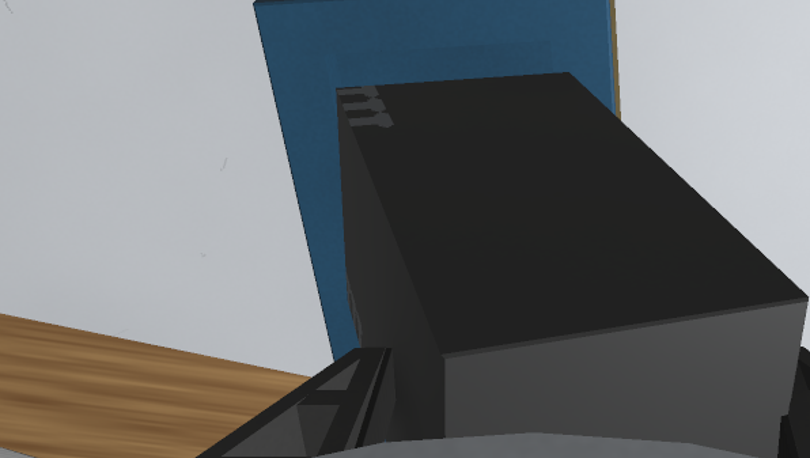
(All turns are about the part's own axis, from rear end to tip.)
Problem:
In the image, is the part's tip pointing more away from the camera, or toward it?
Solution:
away
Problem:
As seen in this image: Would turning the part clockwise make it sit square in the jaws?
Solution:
no
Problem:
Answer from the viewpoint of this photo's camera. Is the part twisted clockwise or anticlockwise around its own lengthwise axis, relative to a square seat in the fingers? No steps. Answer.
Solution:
clockwise
